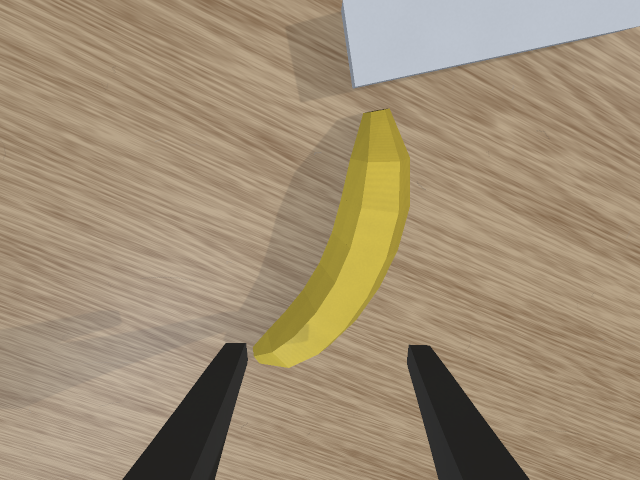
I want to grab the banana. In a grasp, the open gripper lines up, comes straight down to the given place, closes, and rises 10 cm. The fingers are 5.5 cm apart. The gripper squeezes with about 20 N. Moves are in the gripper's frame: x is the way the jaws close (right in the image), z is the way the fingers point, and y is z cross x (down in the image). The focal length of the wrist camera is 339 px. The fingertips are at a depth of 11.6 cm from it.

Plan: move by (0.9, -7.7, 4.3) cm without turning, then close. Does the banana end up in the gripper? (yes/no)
no

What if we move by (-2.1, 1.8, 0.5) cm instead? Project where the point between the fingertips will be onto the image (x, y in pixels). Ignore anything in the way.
(271, 380)

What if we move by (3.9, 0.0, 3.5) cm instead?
(417, 298)

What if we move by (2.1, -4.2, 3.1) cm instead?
(382, 208)
